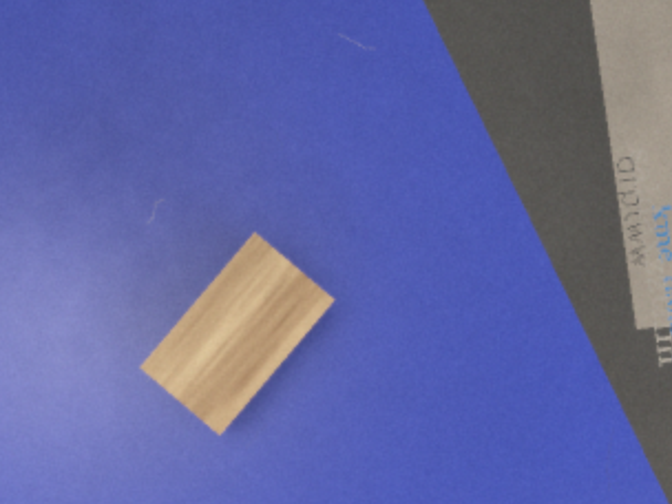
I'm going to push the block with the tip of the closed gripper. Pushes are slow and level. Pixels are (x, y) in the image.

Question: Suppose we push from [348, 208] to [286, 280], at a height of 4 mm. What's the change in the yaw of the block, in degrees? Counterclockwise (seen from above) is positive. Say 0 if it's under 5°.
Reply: 0
